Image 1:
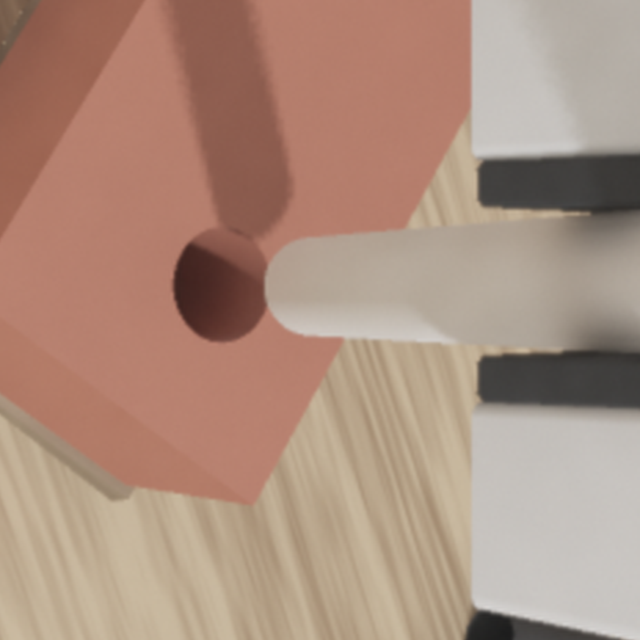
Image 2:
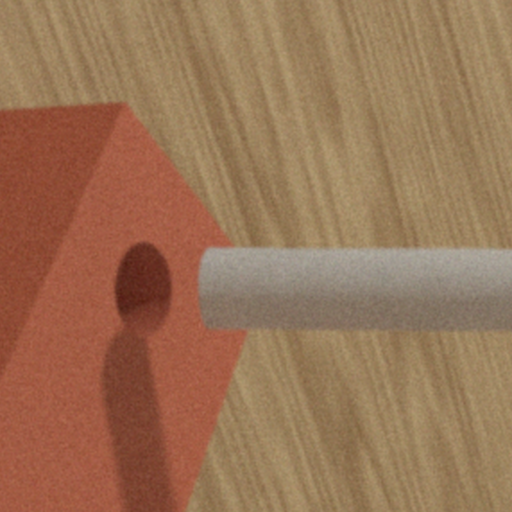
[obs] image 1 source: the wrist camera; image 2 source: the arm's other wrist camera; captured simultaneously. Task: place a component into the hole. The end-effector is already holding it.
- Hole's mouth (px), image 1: [222, 284]
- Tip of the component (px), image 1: [311, 286]
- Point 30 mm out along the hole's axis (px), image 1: [476, 285]
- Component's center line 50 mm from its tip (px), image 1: [613, 282]
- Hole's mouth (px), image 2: [144, 289]
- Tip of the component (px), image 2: [209, 288]
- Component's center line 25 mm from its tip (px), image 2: [494, 290]
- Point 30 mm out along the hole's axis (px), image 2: [446, 289]
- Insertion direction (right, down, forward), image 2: [-0.93, 0.00, 0.37]
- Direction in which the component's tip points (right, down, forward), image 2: [-1.00, -0.01, 0.08]
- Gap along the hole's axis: 8 mm
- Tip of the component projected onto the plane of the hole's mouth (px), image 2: [129, 288]
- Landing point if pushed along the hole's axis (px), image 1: [247, 286]
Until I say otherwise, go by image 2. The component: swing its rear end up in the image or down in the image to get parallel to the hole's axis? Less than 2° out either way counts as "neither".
neither
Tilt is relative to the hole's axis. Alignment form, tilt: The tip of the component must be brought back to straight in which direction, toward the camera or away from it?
The tip must be brought back 17° away from the camera.
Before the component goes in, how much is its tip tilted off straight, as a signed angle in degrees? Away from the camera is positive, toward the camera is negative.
-17°
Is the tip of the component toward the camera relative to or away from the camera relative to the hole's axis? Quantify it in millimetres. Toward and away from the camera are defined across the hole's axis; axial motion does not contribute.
Toward, 2 mm
